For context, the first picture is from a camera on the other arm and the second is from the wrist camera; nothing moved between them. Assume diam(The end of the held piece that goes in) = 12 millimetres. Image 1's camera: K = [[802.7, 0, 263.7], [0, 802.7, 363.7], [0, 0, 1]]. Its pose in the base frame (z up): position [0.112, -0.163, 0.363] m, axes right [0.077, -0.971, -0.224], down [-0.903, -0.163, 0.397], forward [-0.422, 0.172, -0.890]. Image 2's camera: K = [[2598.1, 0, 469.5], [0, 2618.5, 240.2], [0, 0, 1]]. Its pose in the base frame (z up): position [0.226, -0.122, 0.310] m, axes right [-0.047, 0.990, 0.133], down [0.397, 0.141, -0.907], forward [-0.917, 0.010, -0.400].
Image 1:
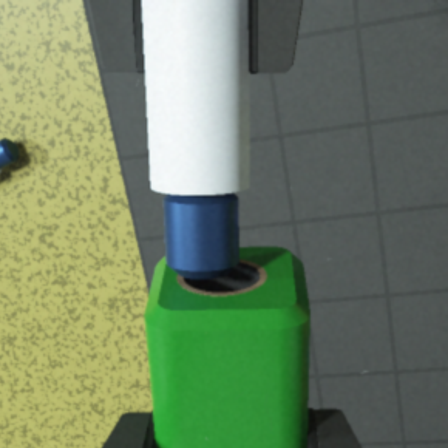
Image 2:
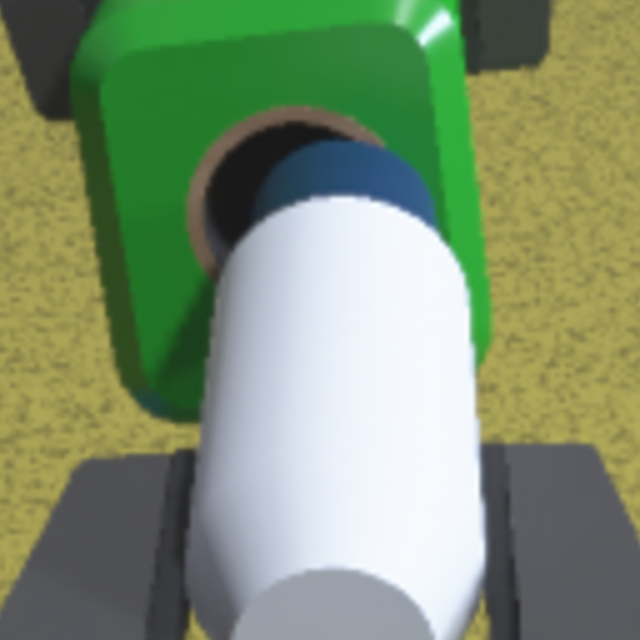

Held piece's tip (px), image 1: (203, 272)
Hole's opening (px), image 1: (221, 276)
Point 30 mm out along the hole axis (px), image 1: (214, 88)
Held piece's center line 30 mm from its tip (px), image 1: (197, 79)
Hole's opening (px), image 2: (299, 215)
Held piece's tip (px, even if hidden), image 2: (344, 212)
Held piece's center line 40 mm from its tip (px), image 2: (336, 546)
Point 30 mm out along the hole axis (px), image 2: (280, 374)
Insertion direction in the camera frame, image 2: [-0.03, -0.30, 0.95]
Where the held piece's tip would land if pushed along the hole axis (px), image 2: (344, 208)
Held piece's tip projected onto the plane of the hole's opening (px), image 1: (203, 276)
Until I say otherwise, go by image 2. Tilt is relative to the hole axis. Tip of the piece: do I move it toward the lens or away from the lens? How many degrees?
Away from the lens, 9°
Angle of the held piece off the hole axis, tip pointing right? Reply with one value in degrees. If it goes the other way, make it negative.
-1
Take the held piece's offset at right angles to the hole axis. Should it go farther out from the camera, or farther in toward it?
Farther out from the camera, 1 mm.
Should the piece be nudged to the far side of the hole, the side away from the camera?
Yes
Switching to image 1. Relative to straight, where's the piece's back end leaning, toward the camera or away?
It's leaning away from the camera.
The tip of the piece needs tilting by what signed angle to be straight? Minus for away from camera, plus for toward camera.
-9°
